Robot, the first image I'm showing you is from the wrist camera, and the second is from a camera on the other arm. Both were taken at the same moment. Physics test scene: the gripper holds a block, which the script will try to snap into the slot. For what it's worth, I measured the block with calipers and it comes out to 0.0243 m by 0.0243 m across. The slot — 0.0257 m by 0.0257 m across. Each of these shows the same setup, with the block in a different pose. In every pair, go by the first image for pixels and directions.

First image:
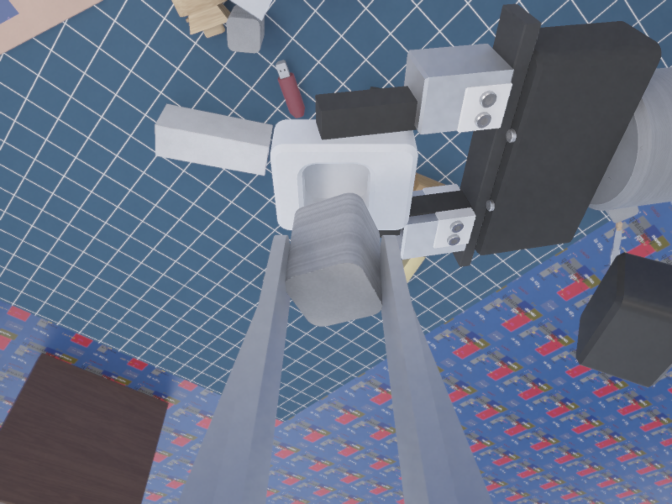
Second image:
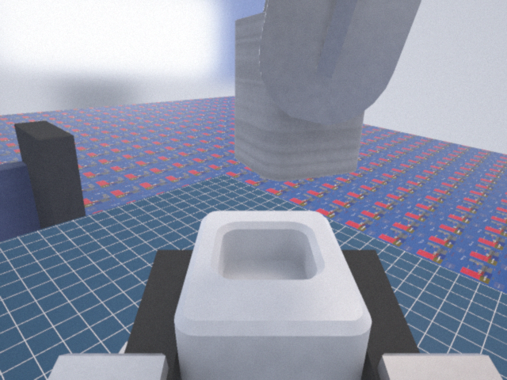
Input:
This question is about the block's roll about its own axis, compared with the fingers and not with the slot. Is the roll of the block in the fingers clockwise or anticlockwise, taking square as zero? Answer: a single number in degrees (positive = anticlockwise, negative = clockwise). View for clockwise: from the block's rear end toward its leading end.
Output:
23.6
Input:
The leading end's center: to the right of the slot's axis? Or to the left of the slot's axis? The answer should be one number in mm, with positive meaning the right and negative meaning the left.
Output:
0.4
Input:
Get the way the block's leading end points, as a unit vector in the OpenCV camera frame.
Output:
[0.04, -0.70, 0.71]

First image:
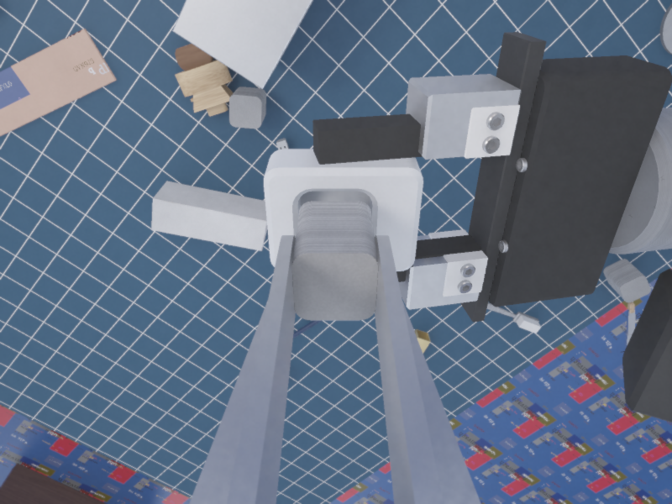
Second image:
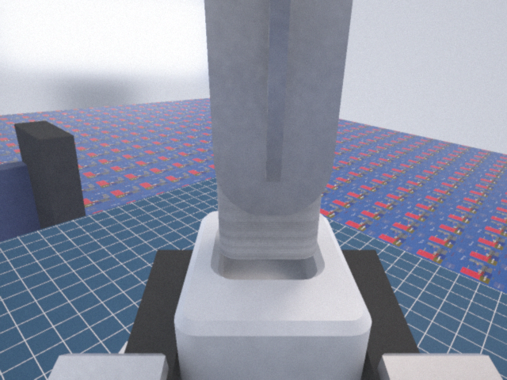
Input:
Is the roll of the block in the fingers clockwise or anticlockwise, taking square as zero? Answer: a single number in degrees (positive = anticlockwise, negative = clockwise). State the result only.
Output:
0.0
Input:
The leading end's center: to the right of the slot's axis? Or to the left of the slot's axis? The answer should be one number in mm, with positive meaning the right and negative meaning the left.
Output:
0.0
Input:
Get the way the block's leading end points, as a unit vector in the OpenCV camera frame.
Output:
[0.00, -0.55, 0.83]

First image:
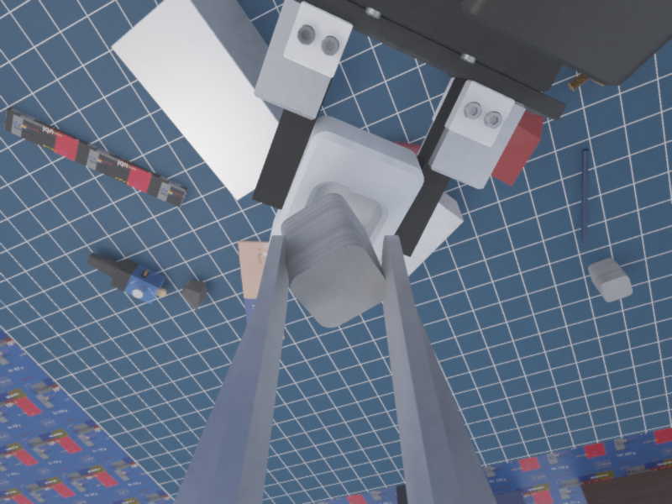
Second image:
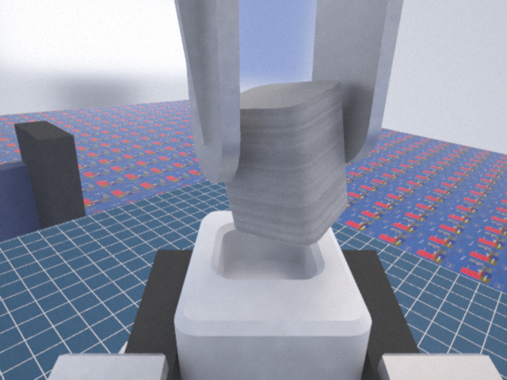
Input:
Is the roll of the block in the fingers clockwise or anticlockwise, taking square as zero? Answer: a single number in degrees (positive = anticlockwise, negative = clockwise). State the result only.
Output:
30.4
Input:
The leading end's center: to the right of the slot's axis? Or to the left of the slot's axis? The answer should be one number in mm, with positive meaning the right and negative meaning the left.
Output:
-5.7
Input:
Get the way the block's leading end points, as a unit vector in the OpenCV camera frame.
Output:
[-0.18, -0.56, 0.81]

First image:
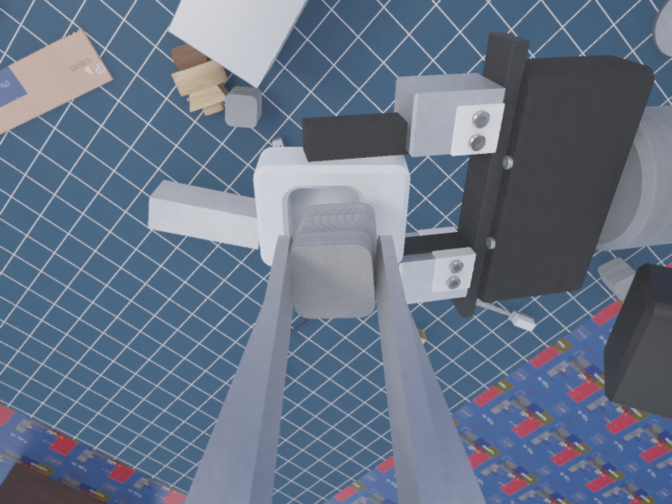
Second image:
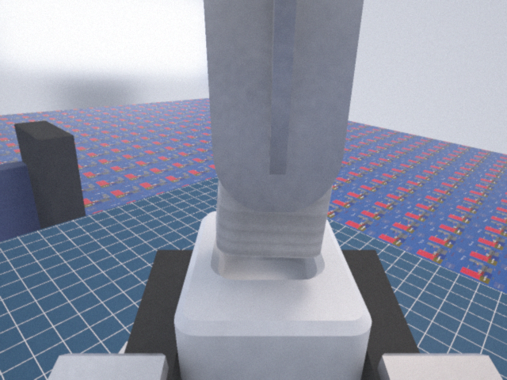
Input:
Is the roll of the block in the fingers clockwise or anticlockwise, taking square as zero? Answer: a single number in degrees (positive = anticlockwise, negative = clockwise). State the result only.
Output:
5.8
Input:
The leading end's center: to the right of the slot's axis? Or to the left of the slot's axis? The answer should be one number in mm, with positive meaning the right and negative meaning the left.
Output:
6.0
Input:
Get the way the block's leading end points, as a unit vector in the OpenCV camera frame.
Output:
[0.10, -0.47, 0.88]

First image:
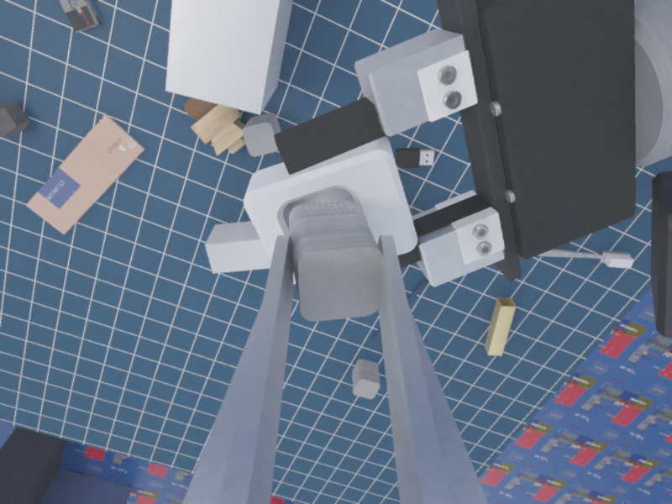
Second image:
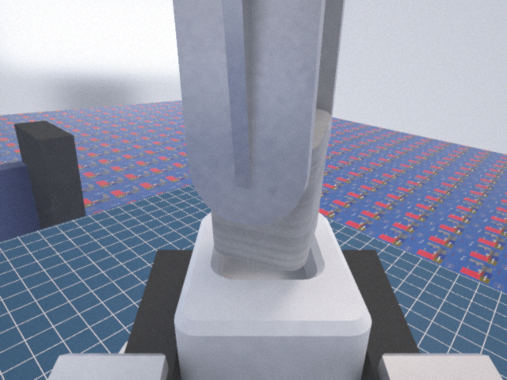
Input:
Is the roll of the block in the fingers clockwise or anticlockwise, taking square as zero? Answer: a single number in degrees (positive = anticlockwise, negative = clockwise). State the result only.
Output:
0.2
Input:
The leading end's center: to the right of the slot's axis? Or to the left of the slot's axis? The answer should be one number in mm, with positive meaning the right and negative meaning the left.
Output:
0.1
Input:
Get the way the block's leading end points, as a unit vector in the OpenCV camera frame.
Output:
[-0.16, -0.50, 0.85]
